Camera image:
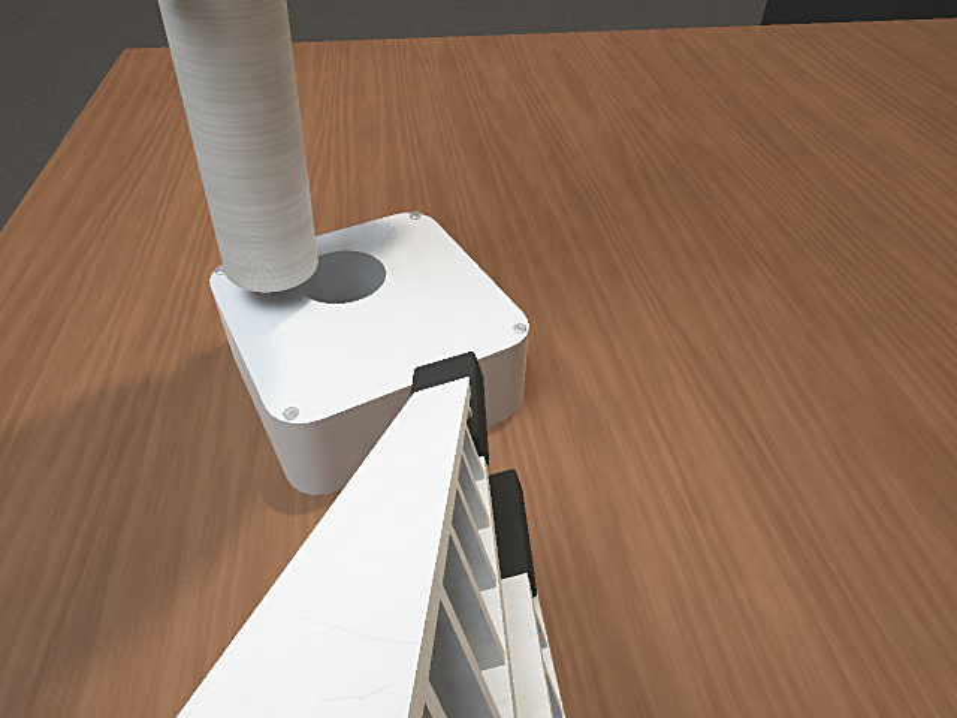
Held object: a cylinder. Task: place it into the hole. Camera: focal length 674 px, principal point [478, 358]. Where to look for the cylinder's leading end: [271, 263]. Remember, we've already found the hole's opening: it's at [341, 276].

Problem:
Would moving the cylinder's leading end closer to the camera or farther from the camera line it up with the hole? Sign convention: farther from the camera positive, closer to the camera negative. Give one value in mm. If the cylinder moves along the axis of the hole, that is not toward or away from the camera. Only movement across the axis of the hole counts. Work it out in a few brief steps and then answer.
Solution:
Tip at [271, 263], hole at [341, 276]
Gap along the axis ≈ 10.4 mm
Pushed straight in, it lands at [277, 288]
Its miss has a component of 2.0 px closer to the camera
Scale that way ≈ 1.71 px/mm
Offset = 2.0 / 1.71 = 1.2 mm
Final answer: 1.2
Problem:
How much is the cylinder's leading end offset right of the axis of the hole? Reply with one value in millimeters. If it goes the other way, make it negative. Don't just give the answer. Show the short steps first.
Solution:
Tip at [271, 263], hole at [341, 276]
Gap along the axis ≈ 10.4 mm
Pushed straight in, it lands at [277, 288]
Its miss has a component of 65.0 px left
Scale that way ≈ 2.96 px/mm
Offset = 65.0 / 2.96 = 22.0 mm
Final answer: -22.0
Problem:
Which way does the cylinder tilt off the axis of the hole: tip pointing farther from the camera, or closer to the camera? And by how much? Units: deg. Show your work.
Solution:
Tip at [271, 263]
50 mm back along its center line: [245, 118]
If it were straight, that would be at [236, 116]
The difference has a component of 2.5 px closer to the camera
At about 1.48 px/mm, that's 2.5 / 1.48 = 1.7 mm
Its upper end leans asin(1.7 / 50) = 2° that way, so its tip points farther from the camera
Final answer: 2° farther
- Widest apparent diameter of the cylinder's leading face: 94 px
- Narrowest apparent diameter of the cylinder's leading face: 54 px
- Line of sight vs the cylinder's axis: 54°
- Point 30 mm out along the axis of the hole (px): [329, 200]
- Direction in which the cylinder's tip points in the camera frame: [-0.07, 0.71, 0.70]
